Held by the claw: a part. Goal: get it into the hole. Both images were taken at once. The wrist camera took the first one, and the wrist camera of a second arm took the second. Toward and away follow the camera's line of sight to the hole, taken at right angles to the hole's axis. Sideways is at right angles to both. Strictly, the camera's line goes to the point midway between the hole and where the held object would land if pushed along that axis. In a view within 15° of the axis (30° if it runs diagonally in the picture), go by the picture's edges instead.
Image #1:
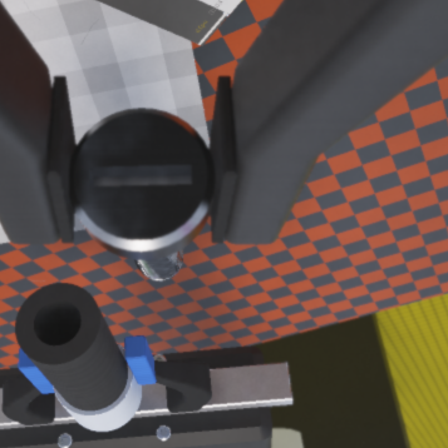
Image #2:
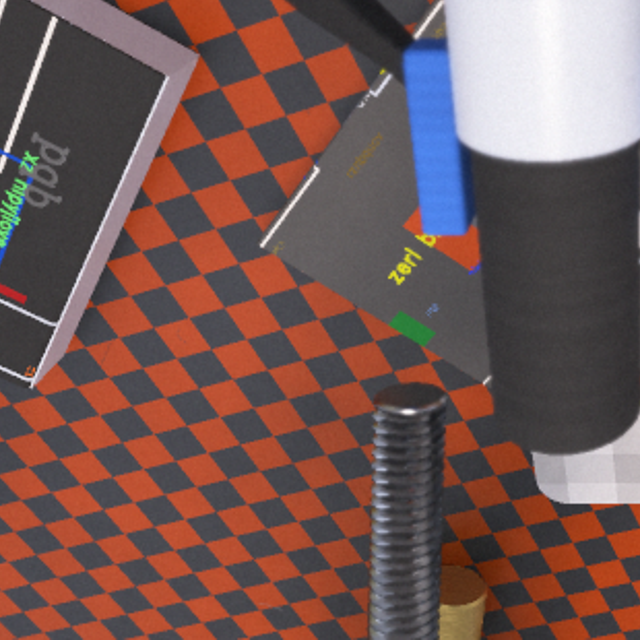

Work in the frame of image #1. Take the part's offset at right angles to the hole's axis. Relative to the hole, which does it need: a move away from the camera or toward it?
toward
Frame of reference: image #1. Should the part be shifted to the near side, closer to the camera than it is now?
Yes
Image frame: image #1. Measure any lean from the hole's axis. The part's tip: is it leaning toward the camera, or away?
away
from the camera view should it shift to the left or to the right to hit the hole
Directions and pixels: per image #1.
to the left
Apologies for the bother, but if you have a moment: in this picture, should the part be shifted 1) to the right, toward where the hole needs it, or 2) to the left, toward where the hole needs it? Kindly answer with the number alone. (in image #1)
2
